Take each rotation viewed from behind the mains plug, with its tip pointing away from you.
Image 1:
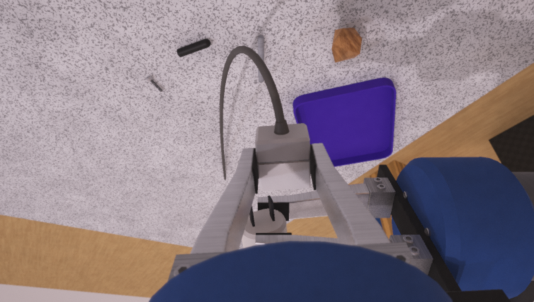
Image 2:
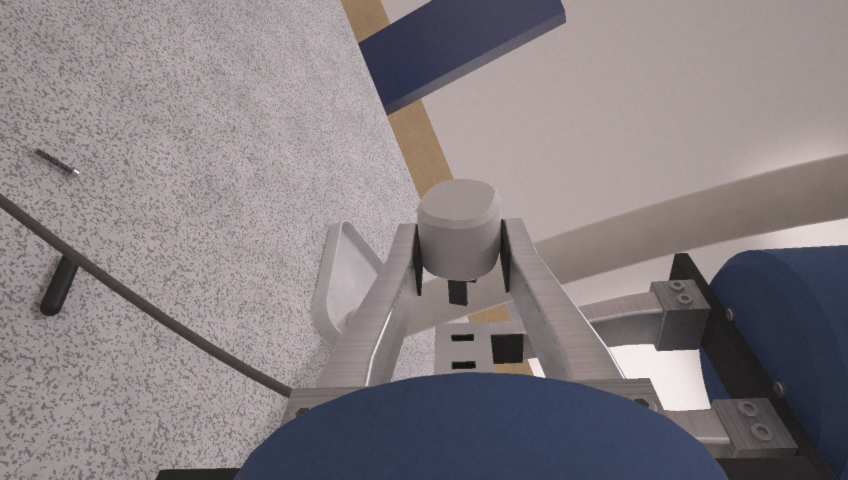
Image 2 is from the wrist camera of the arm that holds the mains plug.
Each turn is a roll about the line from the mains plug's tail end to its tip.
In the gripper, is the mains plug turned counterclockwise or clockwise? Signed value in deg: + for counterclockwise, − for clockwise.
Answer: -17
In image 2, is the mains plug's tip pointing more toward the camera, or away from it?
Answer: Away
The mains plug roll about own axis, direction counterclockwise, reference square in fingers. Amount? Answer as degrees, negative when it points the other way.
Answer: -17
